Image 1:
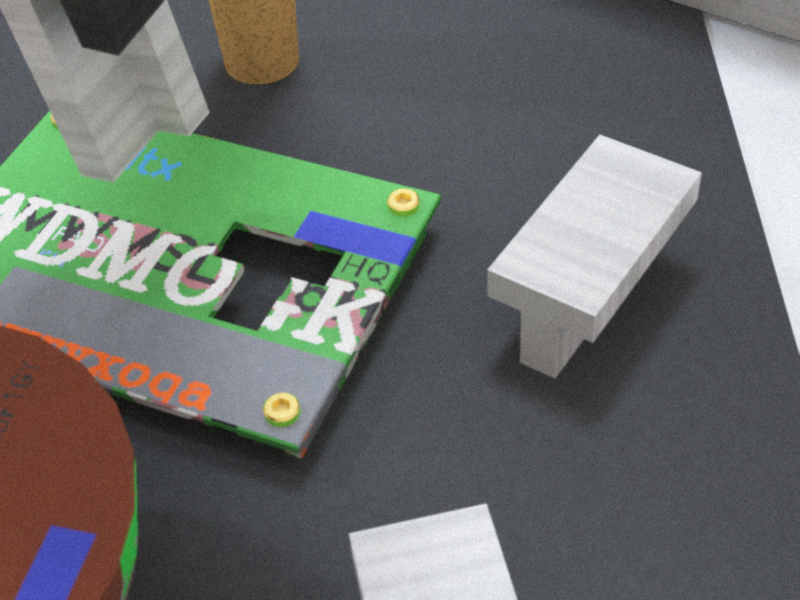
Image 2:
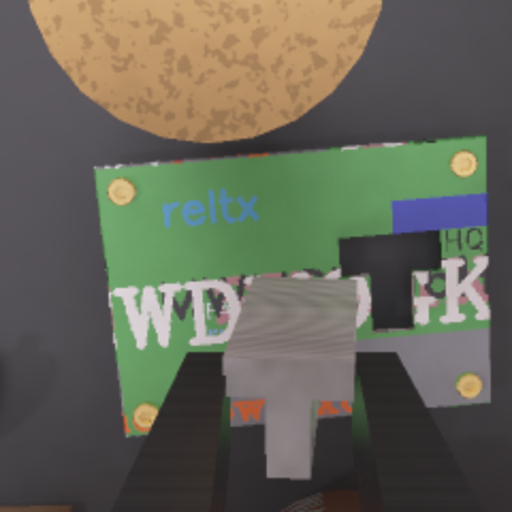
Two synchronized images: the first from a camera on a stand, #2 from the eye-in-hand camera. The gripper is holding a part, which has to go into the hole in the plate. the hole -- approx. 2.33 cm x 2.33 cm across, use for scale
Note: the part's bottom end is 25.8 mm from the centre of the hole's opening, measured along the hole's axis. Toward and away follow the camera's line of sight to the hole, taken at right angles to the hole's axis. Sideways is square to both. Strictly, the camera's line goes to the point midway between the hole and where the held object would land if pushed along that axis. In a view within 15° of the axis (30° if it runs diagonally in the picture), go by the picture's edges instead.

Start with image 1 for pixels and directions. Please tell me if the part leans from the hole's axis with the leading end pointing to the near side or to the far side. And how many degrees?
4.7° to the near side
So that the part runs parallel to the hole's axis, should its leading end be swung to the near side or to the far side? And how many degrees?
4.7° to the far side
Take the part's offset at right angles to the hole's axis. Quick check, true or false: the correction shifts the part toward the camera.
True
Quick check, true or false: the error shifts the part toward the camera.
False
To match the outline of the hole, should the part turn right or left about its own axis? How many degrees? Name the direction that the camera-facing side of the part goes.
3.9° right
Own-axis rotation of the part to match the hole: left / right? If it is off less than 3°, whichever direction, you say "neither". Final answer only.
Right
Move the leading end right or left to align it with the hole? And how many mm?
17 mm right
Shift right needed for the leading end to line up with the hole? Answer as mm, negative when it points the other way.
+17
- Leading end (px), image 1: (130, 141)
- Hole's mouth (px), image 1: (261, 278)
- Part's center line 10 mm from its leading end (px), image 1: (110, 95)
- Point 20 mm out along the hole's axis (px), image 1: (247, 198)
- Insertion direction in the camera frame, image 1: [0.05, 0.68, 0.73]
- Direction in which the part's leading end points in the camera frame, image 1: [0.20, 0.70, 0.69]
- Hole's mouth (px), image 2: (391, 283)
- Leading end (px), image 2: (304, 326)
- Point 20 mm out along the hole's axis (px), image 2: (409, 311)
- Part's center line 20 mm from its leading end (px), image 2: (297, 367)
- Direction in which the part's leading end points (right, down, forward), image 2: [0.09, -0.25, 0.96]
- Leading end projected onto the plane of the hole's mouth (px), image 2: (294, 288)
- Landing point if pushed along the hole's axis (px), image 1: (157, 245)
